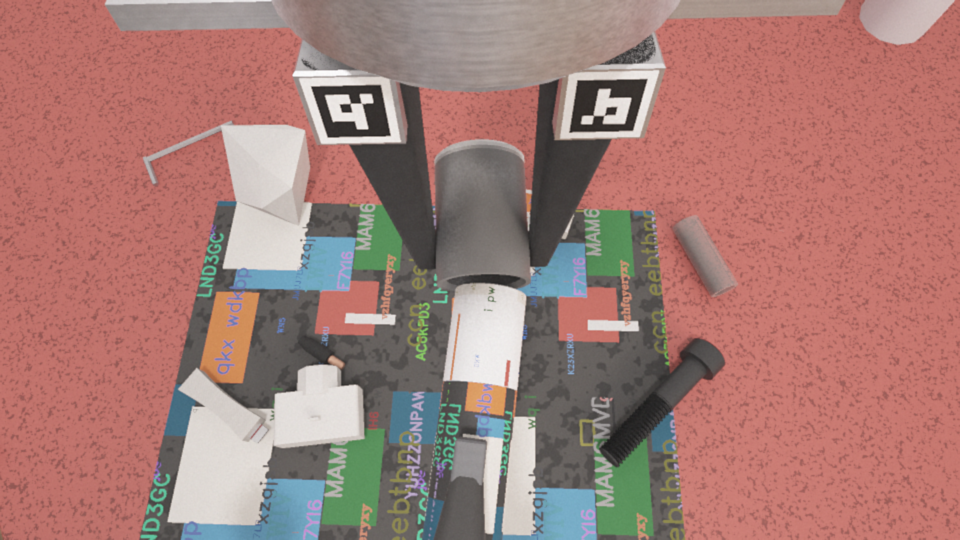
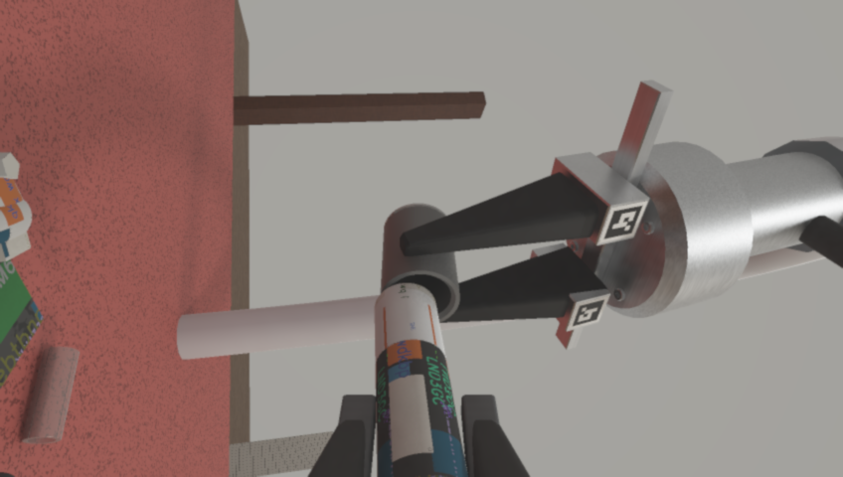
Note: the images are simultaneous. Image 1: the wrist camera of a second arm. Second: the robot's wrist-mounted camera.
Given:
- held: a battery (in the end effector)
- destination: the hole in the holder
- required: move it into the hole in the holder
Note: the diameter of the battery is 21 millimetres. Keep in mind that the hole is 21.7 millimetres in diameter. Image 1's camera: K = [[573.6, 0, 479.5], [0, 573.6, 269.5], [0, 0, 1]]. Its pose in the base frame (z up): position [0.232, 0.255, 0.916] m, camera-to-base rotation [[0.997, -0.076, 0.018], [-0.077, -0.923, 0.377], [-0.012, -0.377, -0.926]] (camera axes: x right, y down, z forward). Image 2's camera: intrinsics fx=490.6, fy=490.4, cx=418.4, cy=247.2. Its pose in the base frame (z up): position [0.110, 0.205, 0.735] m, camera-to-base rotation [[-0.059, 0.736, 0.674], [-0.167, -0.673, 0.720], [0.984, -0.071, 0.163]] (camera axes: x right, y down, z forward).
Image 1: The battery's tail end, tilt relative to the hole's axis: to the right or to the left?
Left
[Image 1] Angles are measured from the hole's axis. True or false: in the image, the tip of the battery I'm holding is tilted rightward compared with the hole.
True
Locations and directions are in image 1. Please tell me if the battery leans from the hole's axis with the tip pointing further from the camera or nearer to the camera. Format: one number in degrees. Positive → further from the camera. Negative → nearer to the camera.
3
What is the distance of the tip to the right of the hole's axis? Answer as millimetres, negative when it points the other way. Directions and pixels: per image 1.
2.0
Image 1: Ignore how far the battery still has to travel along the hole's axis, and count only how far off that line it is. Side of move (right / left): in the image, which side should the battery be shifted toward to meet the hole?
Left
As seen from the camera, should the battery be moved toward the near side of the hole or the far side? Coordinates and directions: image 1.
near
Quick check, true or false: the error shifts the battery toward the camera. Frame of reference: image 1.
False
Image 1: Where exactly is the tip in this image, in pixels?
(490, 292)
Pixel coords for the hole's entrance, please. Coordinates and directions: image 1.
(483, 283)
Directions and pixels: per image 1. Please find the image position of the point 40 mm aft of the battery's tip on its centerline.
(474, 431)
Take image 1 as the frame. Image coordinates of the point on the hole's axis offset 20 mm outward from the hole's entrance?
(486, 353)
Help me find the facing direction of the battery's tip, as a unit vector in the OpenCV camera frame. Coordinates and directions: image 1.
[0.12, -0.95, 0.29]
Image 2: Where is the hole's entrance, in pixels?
(419, 300)
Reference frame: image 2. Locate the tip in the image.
(405, 307)
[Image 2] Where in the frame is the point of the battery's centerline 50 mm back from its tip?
(417, 430)
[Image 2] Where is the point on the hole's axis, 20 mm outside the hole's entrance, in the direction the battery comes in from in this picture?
(421, 346)
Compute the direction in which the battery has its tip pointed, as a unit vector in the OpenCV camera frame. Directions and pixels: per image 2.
[-0.09, -0.52, 0.85]
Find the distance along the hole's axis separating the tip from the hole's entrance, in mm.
1.6 mm
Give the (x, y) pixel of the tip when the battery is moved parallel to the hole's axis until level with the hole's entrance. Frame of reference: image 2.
(405, 304)
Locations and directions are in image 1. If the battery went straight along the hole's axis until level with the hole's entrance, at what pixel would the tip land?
(490, 287)
